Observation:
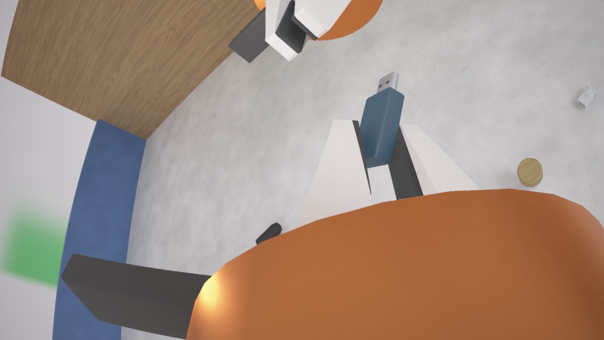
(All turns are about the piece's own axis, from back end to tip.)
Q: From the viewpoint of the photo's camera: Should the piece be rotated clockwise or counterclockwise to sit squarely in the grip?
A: Counterclockwise
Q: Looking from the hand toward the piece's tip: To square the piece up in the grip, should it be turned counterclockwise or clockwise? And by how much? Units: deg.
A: 23.9° counterclockwise
